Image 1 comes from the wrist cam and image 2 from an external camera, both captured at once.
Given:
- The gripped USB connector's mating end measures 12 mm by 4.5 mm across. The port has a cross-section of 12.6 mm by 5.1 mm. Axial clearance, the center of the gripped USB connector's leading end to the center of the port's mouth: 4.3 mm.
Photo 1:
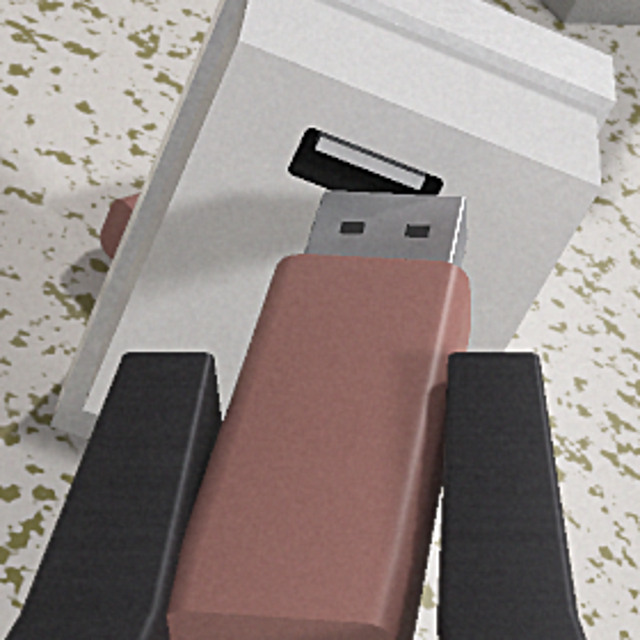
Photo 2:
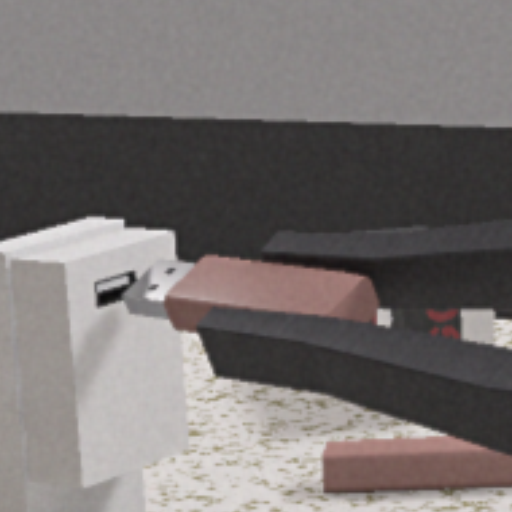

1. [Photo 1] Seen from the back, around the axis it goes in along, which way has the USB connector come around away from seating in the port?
Counterclockwise
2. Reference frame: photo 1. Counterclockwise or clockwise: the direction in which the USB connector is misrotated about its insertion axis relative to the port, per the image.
counterclockwise
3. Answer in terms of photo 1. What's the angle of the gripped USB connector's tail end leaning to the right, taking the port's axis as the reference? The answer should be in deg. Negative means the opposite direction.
-5
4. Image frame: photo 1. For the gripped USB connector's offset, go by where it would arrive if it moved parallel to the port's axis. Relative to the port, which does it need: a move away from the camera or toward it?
toward
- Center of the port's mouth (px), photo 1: (365, 176)
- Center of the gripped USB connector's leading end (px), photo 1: (395, 215)
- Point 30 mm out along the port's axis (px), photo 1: (340, 399)
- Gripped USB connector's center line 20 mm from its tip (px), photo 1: (358, 358)
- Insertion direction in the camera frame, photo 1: [0.00, -0.62, 0.78]
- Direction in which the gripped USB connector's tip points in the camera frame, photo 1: [0.09, -0.61, 0.79]
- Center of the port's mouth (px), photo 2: (116, 289)
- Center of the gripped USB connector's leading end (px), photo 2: (143, 286)
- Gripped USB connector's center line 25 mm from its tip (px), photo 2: (242, 299)
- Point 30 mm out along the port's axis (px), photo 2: (243, 298)
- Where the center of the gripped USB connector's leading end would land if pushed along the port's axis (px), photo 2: (125, 285)
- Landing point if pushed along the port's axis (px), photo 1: (398, 187)
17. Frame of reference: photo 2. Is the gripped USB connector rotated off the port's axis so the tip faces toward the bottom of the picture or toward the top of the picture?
Up
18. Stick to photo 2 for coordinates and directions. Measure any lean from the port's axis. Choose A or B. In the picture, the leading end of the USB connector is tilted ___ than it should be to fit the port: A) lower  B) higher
B
